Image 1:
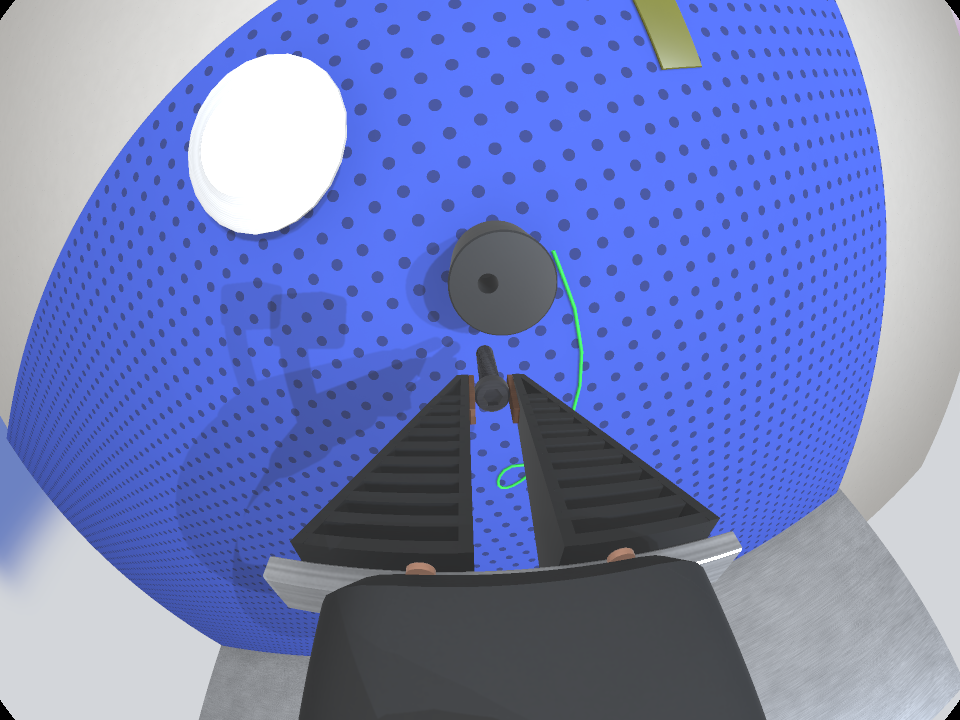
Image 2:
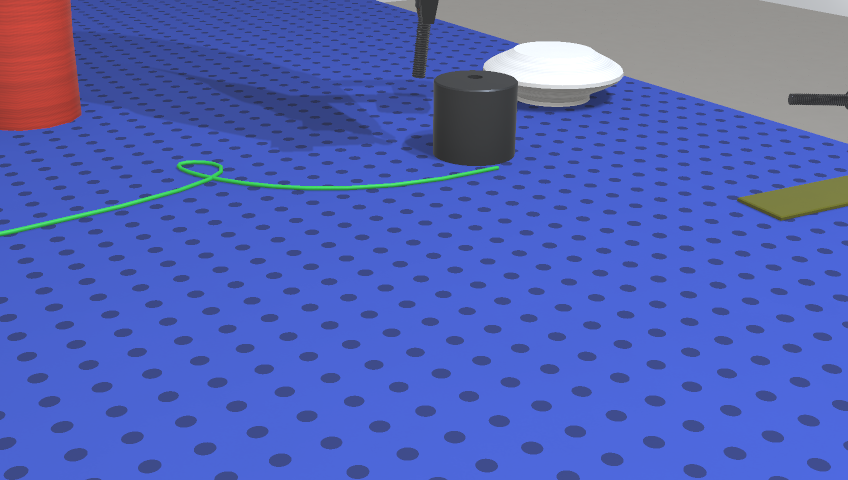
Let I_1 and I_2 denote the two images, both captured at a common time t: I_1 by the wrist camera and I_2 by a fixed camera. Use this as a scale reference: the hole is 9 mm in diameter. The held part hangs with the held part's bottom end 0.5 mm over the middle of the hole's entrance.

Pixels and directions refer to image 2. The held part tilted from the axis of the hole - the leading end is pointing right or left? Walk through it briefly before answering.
Leading end at (418, 76)
20 mm back along its center line: (422, 41)
If it were straight, that would be at (418, 41)
The difference has a component of 3.5 px right
At about 1.78 px/mm, that's 3.5 / 1.78 = 2.0 mm
Its tail end leans asin(2.0 / 20) = 6° that way, so its leading end points left
Answer: left

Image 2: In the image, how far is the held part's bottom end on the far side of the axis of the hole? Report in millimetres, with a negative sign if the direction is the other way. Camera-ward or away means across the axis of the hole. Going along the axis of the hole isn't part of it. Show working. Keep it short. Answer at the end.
Image 2: leading end at (418, 76), hole at (475, 76)
Image 1: leading end at (484, 352), hole at (488, 283)
Let g be the gap along the axis, d the offset away from image 2's camera, and s the offset to the right in image 2
s ≈ -32.4 mm
In image 2 it looks -0.6 mm out along the axis: 0.97 g + 0.24 d + 0.01 s = -0.6
In image 1 it looks -8.6 mm across the axis (right is positive): -0.93 d + 0.37 s = -8.6
Solving: g = 0.6 mm, d = -3.6 mm
Answer: -3.6

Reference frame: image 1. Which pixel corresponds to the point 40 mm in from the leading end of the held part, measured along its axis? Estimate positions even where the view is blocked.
(491, 391)

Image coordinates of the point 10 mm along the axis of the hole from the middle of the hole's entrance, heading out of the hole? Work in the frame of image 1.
(489, 290)

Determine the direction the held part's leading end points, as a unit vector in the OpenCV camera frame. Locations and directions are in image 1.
[-0.05, -0.36, 0.93]

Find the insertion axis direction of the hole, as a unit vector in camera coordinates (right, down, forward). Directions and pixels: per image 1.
[-0.04, -0.45, 0.89]

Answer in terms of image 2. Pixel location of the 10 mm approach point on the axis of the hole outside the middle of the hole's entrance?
(475, 59)

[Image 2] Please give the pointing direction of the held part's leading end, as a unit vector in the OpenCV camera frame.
[-0.11, 0.91, 0.39]

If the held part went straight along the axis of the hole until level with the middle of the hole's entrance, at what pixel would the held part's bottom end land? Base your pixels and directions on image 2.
(418, 77)

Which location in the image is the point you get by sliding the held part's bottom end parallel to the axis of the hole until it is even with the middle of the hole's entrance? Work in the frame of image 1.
(484, 352)
